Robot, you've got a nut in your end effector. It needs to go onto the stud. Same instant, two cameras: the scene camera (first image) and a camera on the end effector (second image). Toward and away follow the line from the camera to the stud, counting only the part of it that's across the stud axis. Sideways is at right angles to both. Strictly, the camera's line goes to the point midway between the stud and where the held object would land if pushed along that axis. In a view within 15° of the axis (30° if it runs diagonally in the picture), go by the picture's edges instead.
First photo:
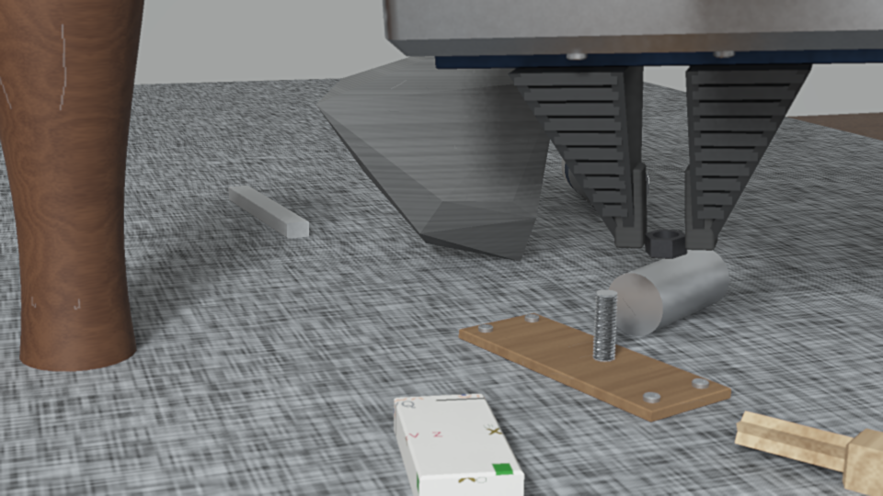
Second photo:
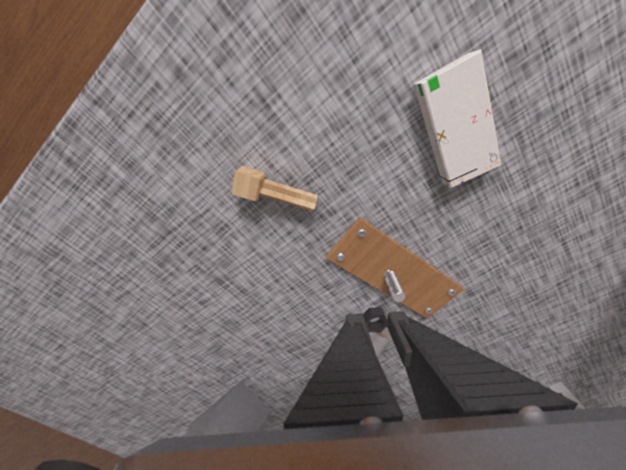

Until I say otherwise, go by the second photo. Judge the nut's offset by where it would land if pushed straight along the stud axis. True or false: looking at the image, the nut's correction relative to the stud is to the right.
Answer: True

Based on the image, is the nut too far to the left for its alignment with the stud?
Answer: Yes

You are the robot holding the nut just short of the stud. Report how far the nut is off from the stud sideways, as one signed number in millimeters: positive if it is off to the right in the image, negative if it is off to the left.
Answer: -13.9 mm

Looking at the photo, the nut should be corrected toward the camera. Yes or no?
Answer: No

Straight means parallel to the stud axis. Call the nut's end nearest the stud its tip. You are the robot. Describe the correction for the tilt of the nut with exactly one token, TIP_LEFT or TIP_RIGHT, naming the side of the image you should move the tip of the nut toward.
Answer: TIP_RIGHT
